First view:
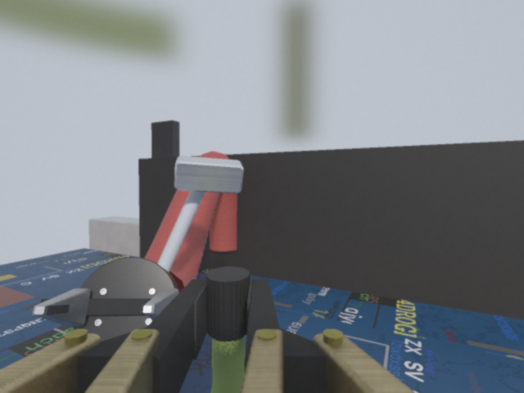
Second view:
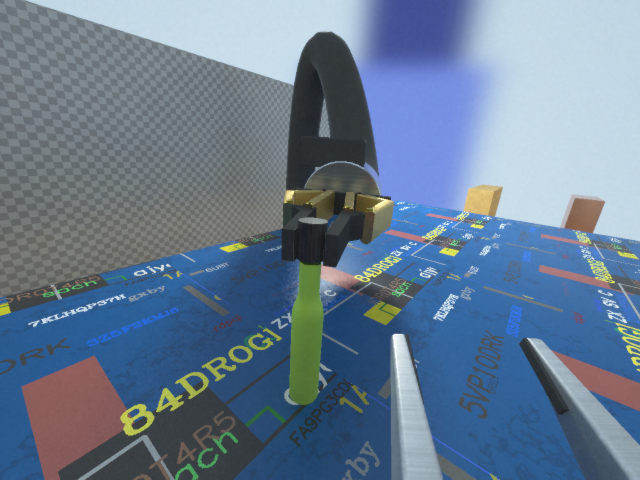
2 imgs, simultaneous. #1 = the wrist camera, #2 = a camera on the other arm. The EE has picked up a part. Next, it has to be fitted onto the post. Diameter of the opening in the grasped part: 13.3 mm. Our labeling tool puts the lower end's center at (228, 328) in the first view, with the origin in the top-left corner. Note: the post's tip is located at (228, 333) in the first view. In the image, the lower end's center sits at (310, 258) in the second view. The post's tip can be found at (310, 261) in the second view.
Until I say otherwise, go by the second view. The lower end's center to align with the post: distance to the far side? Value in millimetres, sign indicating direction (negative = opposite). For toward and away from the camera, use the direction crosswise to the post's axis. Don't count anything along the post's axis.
-0.1
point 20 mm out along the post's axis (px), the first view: (228, 283)
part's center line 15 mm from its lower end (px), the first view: (228, 291)
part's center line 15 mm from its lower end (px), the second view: (312, 233)
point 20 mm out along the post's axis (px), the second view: (312, 228)
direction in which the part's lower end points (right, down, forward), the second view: [-0.07, 0.96, 0.27]
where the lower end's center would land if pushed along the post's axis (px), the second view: (310, 261)
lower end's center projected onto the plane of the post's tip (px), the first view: (228, 333)
